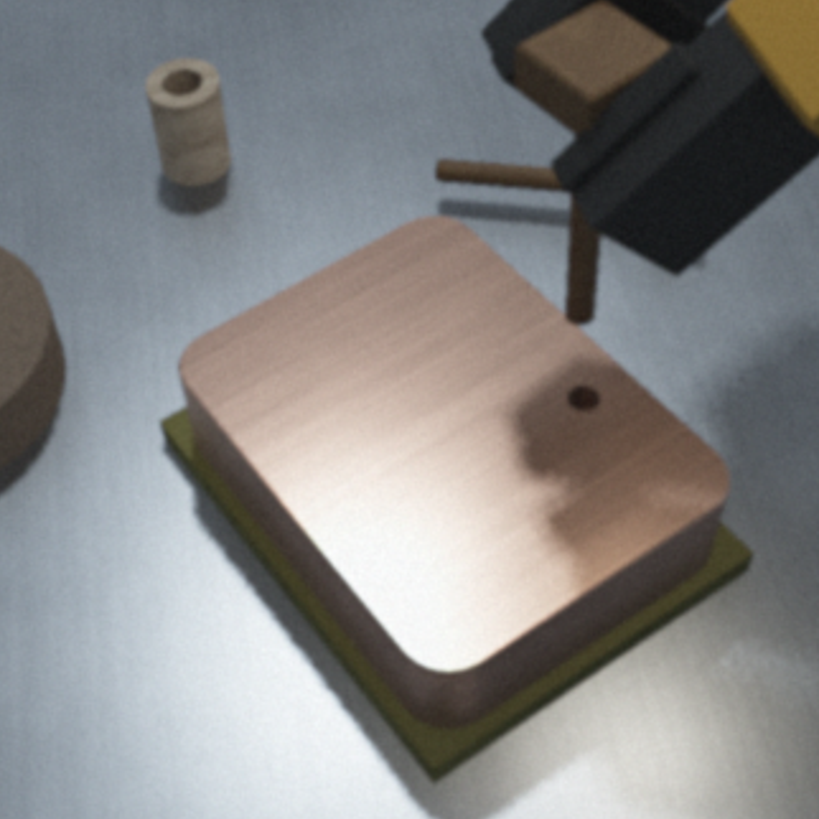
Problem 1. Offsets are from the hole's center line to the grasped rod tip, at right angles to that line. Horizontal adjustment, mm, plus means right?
2.1 mm

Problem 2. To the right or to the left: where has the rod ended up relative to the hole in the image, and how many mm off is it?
To the left, 2.1 mm

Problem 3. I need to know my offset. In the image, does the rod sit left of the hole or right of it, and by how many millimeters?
Left of it, 2.1 mm

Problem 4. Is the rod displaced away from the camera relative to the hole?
Yes

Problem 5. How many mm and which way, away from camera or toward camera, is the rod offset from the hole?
5.6 mm away from the camera.

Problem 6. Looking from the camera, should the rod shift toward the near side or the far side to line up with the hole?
Near side

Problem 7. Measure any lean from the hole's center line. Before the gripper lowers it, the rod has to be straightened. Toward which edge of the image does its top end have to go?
Right
